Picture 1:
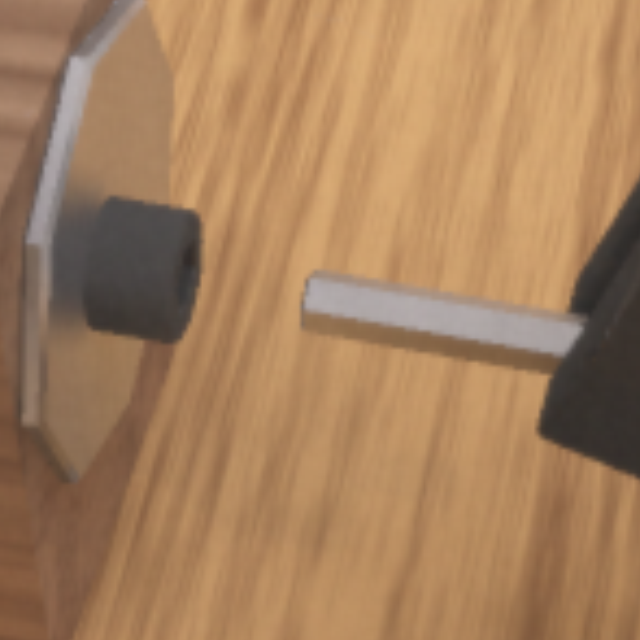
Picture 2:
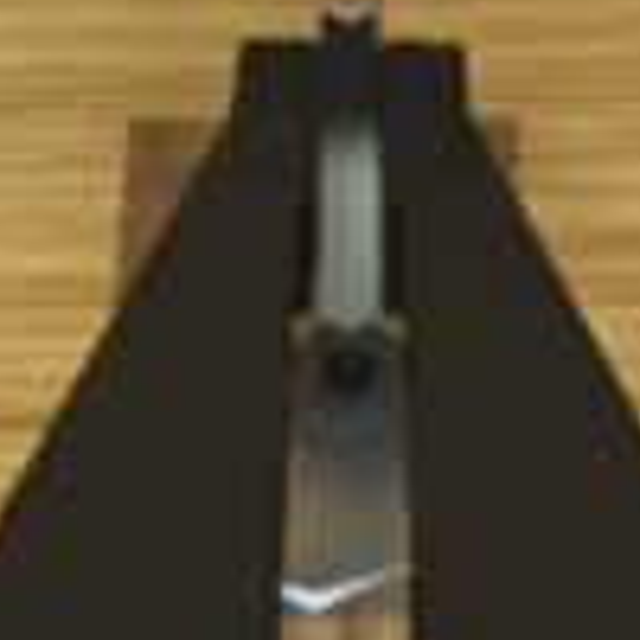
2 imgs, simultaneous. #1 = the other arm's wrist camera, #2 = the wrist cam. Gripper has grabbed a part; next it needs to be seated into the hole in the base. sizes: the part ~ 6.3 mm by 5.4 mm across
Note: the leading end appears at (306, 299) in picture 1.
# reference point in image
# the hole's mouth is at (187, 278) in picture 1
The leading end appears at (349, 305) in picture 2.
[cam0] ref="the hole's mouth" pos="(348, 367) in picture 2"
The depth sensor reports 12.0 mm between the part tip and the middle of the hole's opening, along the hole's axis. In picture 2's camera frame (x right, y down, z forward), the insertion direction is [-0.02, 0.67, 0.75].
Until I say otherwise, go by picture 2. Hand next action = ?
It's lined up and straight, so guide it straight in.
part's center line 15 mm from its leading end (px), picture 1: (456, 326)
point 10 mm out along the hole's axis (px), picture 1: (286, 295)
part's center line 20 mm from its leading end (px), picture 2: (350, 190)
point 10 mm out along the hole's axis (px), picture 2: (349, 316)
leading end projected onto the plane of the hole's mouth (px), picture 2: (348, 367)
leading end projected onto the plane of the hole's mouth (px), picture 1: (187, 278)
